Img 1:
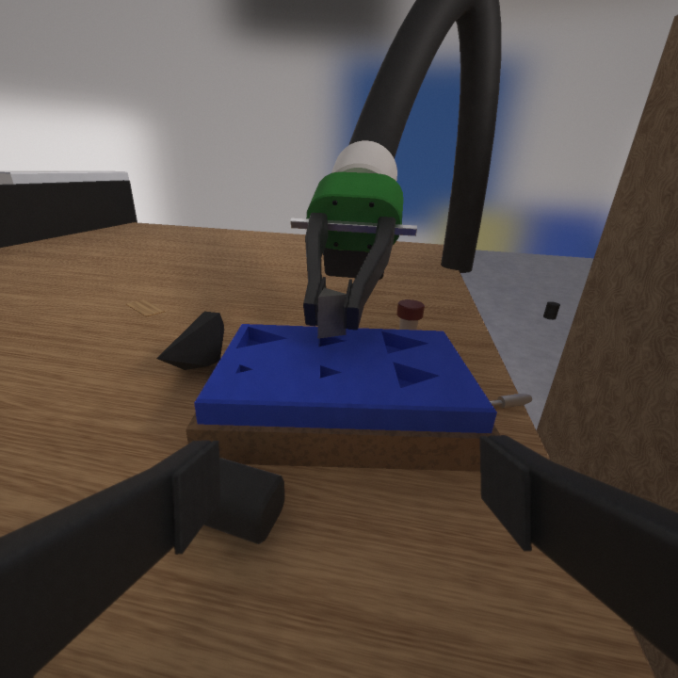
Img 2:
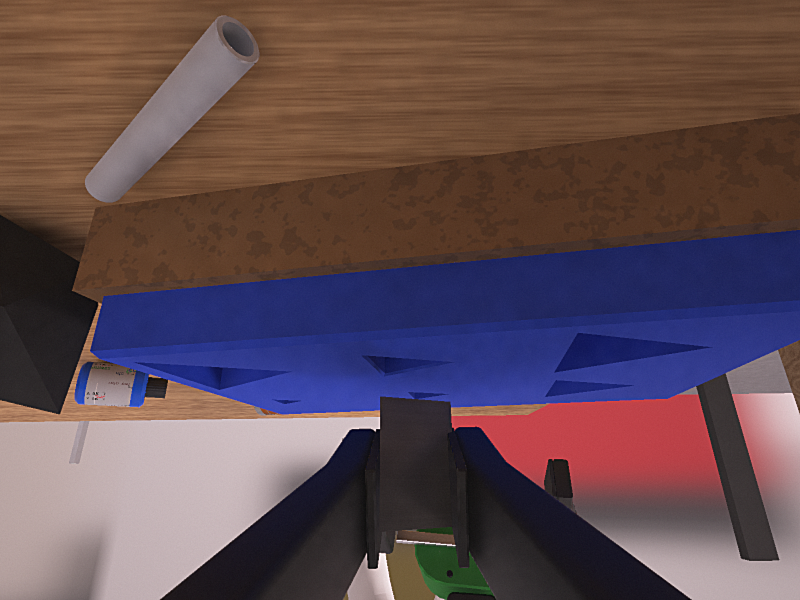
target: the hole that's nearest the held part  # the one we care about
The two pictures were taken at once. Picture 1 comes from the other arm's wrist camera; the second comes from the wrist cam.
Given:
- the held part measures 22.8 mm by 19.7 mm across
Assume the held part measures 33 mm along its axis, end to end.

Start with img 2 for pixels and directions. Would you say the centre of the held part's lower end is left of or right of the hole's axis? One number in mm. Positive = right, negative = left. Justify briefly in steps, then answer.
Leading end at (405, 402), hole at (399, 365)
Gap along the axis ≈ 9.2 mm
Pushed straight in, it lands at (404, 371)
Its miss has a component of 4.8 px right
Scale that way ≈ 3.43 px/mm
Offset = 4.8 / 3.43 = 1.4 mm
Answer: +1.4
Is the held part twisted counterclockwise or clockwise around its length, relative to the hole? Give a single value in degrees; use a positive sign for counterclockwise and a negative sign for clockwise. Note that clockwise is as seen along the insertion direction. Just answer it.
-9
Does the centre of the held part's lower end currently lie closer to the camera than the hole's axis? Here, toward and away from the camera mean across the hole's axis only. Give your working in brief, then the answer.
Img 2: leading end at (405, 402), hole at (399, 365)
Img 1: leading end at (328, 333), hole at (328, 339)
Let g be the gap along the axis, d the offset away from img 2's camera, and s the offset to the right in img 2
s ≈ 1.4 mm
In img 2 it looks 10.8 mm out along the axis: 0.97 g + 0.23 d = 10.8
In img 1 it looks 5.0 mm out along the axis: 0.9 g - 0.42 d - 0.08 s = 5.0
Solving: g = 9.3 mm, d = 7.7 mm
Answer: no
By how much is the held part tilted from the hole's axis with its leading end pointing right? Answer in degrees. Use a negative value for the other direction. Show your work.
Leading end at (405, 402)
30 mm back along its center line: (407, 516)
If it were straight, that would be at (407, 516)
The difference has a component of 0.0 px right
At about 3.75 px/mm, that's 0.0 / 3.75 = 0.0 mm
Its back end leans asin(0.0 / 30) = 0° that way
Answer: 0
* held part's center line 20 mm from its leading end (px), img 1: (329, 308)
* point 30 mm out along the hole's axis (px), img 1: (329, 304)
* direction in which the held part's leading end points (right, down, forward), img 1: [-0.04, 0.91, 0.42]
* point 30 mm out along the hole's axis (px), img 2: (401, 479)
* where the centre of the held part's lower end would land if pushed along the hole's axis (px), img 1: (328, 344)
